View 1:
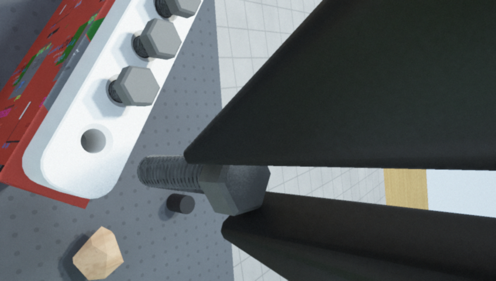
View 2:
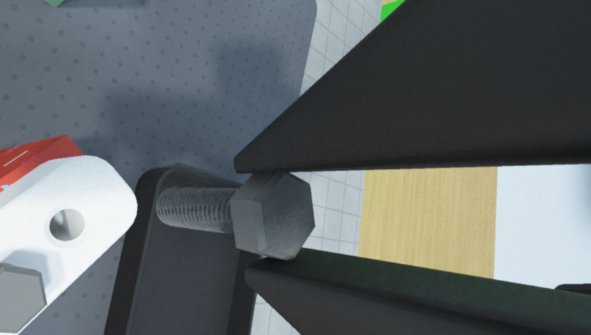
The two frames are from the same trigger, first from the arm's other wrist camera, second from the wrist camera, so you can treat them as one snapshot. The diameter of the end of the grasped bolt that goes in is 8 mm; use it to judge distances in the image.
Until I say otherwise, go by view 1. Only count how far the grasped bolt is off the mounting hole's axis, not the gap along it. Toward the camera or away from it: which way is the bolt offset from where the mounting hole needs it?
Toward
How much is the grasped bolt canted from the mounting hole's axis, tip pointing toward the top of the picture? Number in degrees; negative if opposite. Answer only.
-1
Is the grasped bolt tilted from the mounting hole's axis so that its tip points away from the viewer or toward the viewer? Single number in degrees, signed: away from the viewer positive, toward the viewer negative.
0
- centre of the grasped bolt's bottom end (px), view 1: [151, 170]
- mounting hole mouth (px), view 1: [95, 141]
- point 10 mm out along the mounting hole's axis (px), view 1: [109, 140]
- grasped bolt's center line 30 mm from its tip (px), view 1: [240, 177]
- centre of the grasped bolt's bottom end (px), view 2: [173, 206]
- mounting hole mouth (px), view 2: [70, 225]
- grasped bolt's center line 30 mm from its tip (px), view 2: [278, 214]
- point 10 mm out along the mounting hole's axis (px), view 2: [85, 228]
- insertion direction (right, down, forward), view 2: [-0.76, 0.02, 0.65]
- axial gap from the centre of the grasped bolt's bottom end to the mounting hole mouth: 39 mm
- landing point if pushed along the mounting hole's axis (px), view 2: [94, 200]
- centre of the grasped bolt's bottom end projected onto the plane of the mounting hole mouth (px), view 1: [86, 165]
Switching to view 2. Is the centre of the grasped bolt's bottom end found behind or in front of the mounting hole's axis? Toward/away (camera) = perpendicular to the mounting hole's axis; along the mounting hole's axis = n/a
behind
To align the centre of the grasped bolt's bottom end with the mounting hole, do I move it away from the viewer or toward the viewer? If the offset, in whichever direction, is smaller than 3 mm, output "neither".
toward
